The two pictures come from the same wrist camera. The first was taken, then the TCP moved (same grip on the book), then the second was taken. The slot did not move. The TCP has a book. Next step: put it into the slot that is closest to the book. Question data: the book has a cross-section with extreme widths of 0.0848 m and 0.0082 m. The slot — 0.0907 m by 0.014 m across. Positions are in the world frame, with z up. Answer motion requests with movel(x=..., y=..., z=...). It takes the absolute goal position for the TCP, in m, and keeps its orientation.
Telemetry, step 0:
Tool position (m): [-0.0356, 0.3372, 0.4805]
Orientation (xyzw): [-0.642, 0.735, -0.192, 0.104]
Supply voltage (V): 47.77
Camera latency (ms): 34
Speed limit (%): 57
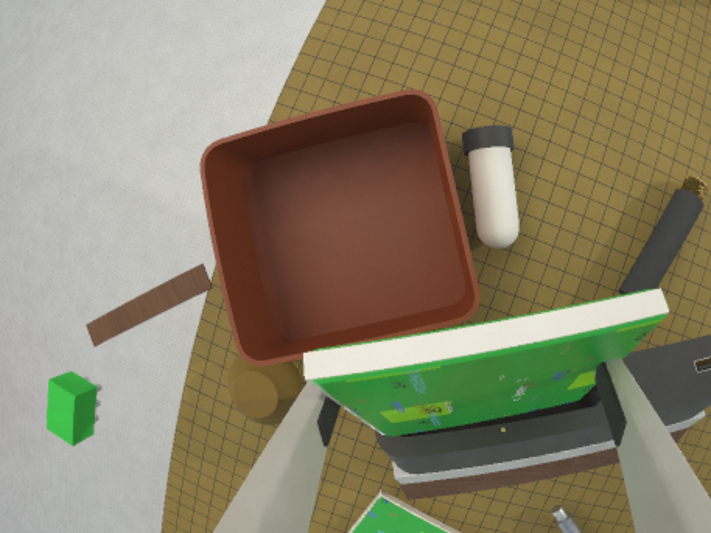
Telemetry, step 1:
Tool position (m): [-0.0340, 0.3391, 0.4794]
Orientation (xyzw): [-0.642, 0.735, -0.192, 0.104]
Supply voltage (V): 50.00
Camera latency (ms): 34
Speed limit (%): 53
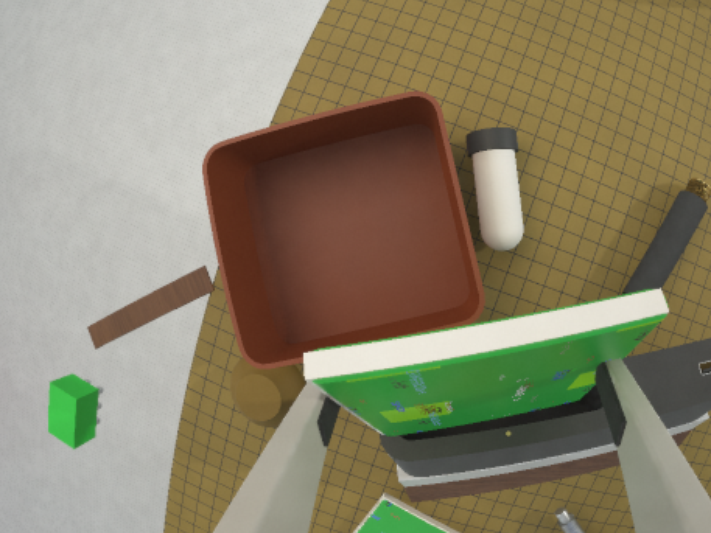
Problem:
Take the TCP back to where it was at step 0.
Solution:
movel(x=-0.0356, y=0.3372, z=0.4805)
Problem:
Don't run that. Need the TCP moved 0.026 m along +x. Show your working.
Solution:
Now at [-0.0340, 0.3391, 0.4794]
Move by [0.0260, 0.0000, 0.0000]
x: -0.0340 + 0.0260 = -0.0080
y: 0.3391 + 0.0000 = 0.3391
z: 0.4794 + 0.0000 = 0.4794
Final answer: movel(x=-0.0080, y=0.3391, z=0.4794)
